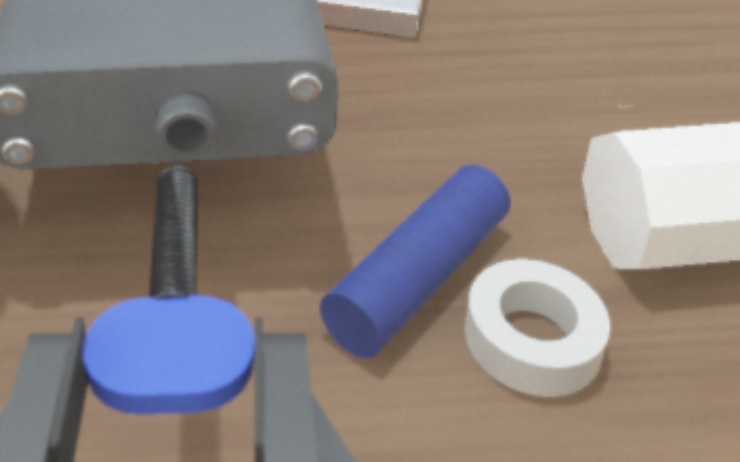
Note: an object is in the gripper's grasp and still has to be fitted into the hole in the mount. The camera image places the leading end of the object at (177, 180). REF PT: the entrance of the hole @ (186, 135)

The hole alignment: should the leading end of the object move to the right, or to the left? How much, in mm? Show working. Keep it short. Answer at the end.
Tip at (177, 180), hole at (186, 135)
Gap along the axis ≈ 8.6 mm
Pushed straight in, it lands at (177, 143)
Its miss has a component of 9.6 px to the left
Scale that way ≈ 6.64 px/mm
Offset = 9.6 / 6.64 = 1.4 mm
So: Right, 1.4 mm
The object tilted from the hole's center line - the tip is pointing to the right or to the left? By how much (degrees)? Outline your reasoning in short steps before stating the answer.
Tip at (177, 180)
30 mm back along its center line: (170, 352)
If it were straight, that would be at (179, 354)
The difference has a component of 9.8 px to the left
At about 8.65 px/mm, that's 9.8 / 8.65 = 1.1 mm
Its back end leans asin(1.1 / 30) = 2° that way, so its tip points to the right
So: Right, 2 deg
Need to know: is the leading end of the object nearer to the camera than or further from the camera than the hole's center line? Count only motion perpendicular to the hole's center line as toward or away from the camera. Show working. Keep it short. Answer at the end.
Tip at (177, 180), hole at (186, 135)
Gap along the axis ≈ 8.6 mm
Pushed straight in, it lands at (177, 143)
Its miss has a component of 7.4 px further from the camera
Scale that way ≈ 5.21 px/mm
Offset = 7.4 / 5.21 = 1.4 mm
So: Further
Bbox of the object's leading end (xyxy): [157, 165, 197, 196]
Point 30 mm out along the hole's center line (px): (190, 288)
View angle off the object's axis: 41 deg
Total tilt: 2 deg
